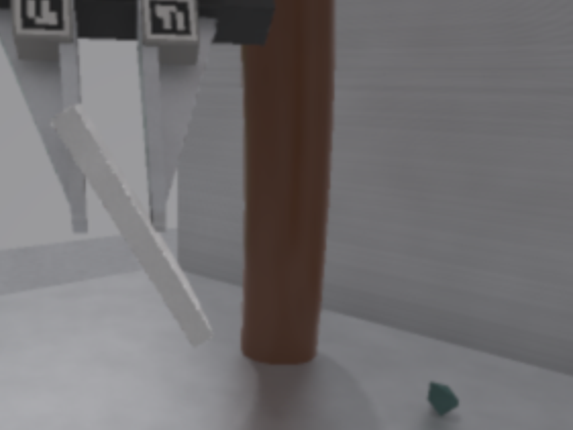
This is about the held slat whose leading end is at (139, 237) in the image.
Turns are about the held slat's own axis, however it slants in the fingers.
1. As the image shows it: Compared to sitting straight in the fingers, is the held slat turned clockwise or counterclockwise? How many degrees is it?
counterclockwise, 30°
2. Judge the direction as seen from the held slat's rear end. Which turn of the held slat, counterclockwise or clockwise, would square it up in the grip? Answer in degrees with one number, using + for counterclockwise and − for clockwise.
30
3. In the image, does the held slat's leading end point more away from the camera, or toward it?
toward
